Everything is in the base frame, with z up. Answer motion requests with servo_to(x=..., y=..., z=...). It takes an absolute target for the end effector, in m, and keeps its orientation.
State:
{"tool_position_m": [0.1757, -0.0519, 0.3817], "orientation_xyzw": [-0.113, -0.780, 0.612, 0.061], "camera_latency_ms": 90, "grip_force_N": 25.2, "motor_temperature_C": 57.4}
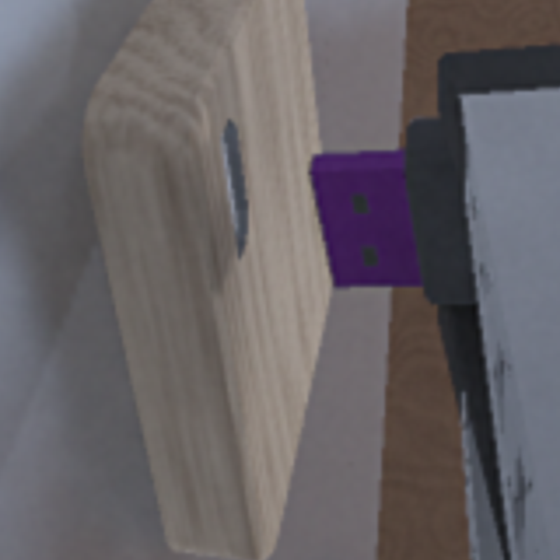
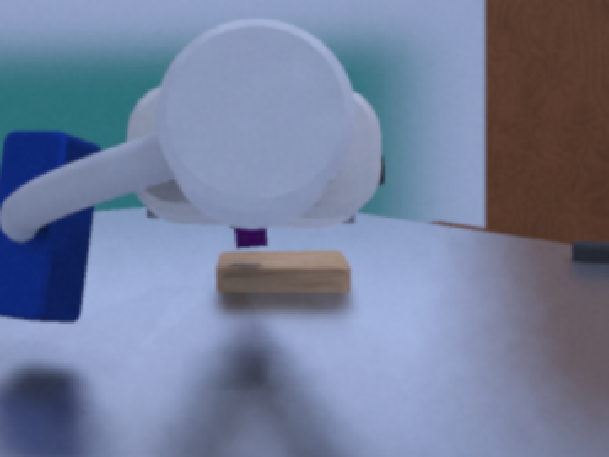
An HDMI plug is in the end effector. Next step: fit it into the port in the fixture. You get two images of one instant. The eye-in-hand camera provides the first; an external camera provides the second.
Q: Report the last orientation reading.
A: [-0.113, -0.780, 0.612, 0.061]
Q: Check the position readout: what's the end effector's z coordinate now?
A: 0.3817 m
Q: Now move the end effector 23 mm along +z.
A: servo_to(x=0.1757, y=-0.0519, z=0.4047)
